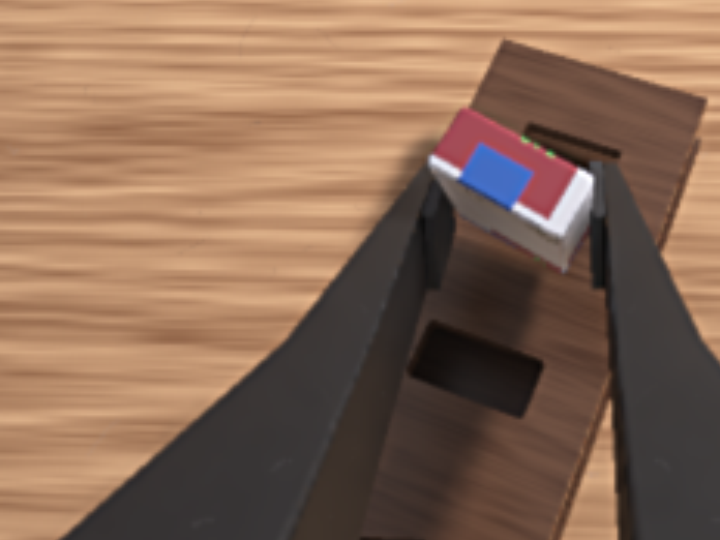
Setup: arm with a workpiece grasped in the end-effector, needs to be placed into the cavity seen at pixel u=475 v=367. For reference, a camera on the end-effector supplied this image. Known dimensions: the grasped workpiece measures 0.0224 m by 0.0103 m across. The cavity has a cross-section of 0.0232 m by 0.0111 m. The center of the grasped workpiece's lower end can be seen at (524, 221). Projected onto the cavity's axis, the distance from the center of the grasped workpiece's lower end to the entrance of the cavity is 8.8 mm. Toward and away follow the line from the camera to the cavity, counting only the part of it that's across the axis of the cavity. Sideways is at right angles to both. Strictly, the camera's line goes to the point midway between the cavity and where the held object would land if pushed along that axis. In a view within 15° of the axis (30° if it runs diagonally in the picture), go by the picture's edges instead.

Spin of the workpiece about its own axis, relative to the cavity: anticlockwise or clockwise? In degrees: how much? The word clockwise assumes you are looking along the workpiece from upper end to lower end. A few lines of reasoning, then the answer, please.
Across its lower end, its midline runs from (511, 242) to (537, 199)
Matched to the cavity, that would run from (515, 244) to (533, 197)
So it's rolled about 9° clockwise
=> 9° clockwise
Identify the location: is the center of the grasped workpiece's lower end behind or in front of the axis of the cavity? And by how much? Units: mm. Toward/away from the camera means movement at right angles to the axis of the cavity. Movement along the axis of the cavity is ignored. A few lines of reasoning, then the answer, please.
Lower end at (524, 221), cavity at (475, 367)
Gap along the axis ≈ 8.8 mm
Pushed straight in, it lands at (528, 239)
Its miss has a component of 100.6 px away from the viewer
Scale that way ≈ 5.14 px/mm
Offset = 100.6 / 5.14 = 19.6 mm
=> 19.6 mm behind
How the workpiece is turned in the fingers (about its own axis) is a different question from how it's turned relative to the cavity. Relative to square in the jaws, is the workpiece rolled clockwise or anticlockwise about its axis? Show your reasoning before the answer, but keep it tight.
Across its lower end, its midline runs from (511, 242) to (537, 199)
Square in the fingers, that would run from (524, 246) to (525, 196)
So it's rolled about 30° clockwise
=> Clockwise
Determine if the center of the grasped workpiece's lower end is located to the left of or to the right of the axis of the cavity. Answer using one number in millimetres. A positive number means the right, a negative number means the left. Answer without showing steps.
17.2
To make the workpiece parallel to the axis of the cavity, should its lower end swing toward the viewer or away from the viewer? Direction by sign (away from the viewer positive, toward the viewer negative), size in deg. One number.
-13
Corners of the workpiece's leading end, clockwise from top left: (487, 171), (587, 227), (562, 272), (461, 214)
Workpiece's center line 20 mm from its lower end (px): (517, 197)
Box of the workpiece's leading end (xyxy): [461, 171, 587, 272]
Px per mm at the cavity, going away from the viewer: 5.5
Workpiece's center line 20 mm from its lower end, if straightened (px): (512, 172)
